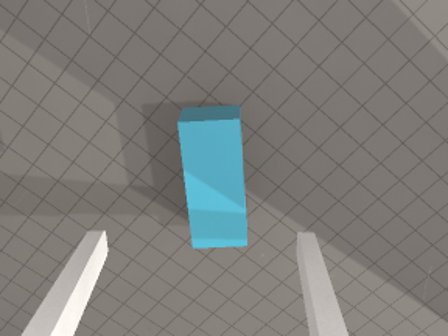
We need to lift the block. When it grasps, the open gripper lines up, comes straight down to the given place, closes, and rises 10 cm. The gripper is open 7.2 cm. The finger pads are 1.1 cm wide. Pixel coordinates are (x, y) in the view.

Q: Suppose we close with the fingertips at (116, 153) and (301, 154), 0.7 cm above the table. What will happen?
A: It's held firmly, and lifts cleanly.
